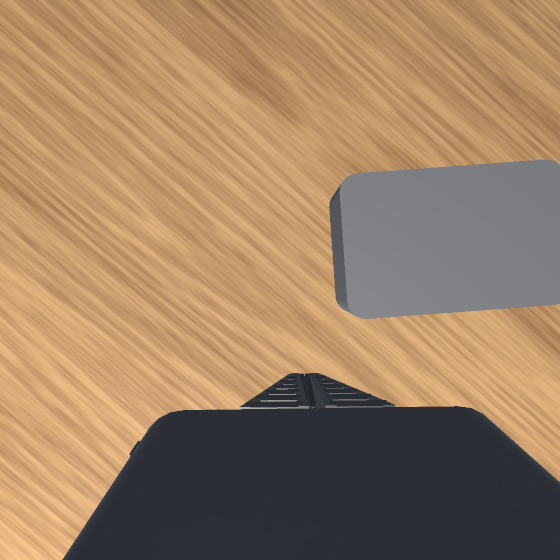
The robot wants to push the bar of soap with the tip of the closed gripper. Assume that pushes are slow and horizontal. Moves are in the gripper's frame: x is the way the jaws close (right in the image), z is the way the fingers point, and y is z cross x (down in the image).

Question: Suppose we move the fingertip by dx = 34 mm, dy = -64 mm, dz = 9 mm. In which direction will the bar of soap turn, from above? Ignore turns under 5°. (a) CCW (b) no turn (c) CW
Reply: c
